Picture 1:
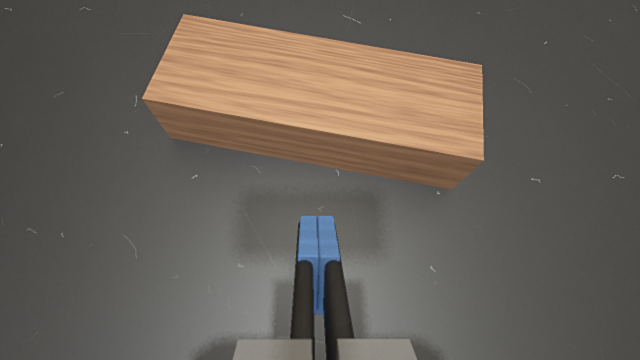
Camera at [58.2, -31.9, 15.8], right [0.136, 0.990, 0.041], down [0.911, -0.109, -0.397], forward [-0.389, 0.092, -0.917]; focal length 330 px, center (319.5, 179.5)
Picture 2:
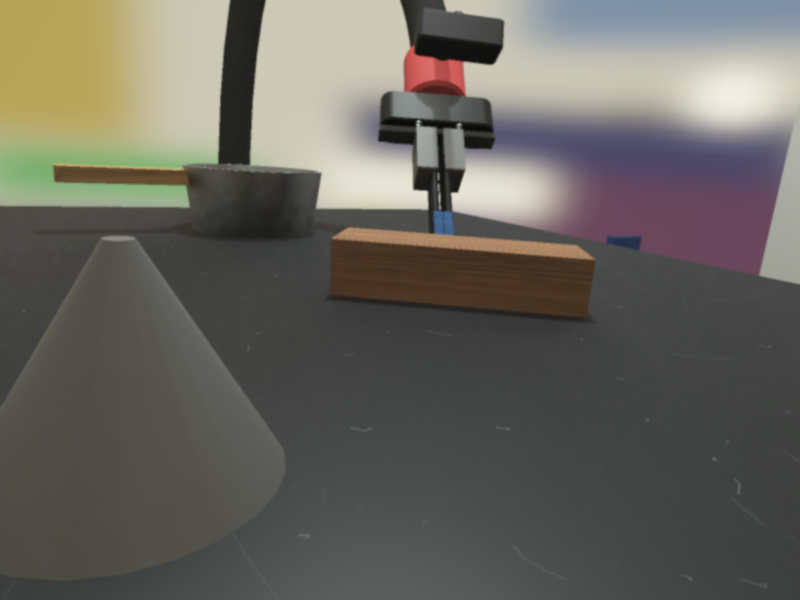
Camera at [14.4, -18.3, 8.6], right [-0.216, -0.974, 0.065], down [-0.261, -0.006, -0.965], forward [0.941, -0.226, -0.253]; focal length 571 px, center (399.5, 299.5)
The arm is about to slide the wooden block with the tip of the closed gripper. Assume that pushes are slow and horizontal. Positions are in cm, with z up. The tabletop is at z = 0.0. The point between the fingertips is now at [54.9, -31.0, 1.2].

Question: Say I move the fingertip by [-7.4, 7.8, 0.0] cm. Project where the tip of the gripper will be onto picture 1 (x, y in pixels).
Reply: [437, 92]

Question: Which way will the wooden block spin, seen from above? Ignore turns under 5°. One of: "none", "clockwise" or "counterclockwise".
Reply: counterclockwise
